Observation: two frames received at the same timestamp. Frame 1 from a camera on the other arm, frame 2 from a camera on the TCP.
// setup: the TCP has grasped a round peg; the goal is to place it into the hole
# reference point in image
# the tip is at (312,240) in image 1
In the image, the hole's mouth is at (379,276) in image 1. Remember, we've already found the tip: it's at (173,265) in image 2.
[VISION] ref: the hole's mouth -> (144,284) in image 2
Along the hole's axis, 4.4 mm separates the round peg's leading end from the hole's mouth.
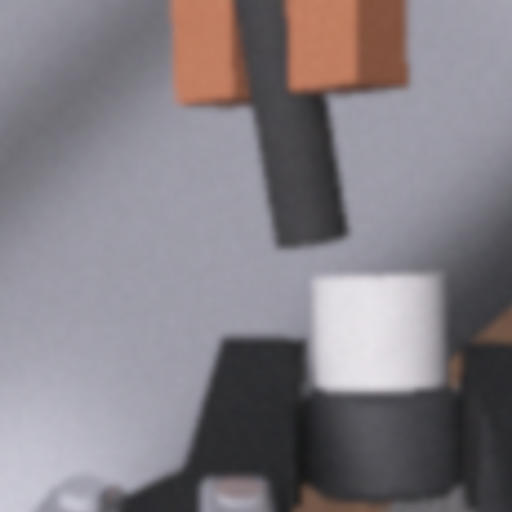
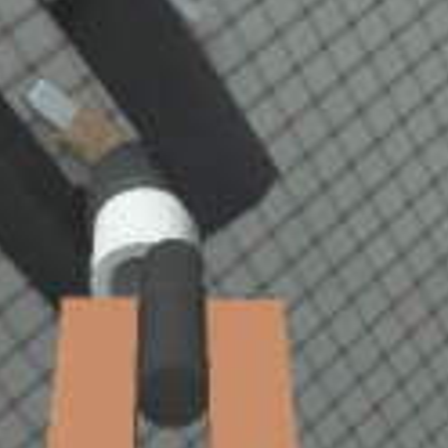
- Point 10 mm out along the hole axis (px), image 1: (377,192)
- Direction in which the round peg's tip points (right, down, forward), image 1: [0.16, 0.96, 0.22]
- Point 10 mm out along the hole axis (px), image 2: (143,330)
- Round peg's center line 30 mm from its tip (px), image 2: (172,378)
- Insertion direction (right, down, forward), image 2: [0.01, -0.69, 0.73]
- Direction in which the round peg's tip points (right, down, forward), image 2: [0.01, -0.52, 0.85]
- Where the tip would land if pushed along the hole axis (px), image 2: (173,246)
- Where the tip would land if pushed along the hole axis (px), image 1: (313,278)
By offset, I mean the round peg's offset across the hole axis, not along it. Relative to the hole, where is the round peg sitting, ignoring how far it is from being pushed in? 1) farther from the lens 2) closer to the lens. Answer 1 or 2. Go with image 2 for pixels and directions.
2
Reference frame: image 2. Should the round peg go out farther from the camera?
Yes
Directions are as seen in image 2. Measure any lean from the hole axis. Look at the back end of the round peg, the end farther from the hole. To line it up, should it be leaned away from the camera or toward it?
Away
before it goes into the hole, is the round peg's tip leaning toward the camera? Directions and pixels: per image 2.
no
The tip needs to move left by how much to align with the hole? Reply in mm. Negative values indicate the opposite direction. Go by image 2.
4.1
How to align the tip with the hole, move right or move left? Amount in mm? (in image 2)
Left, 4.1 mm
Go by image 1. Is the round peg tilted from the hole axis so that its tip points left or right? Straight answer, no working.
Right
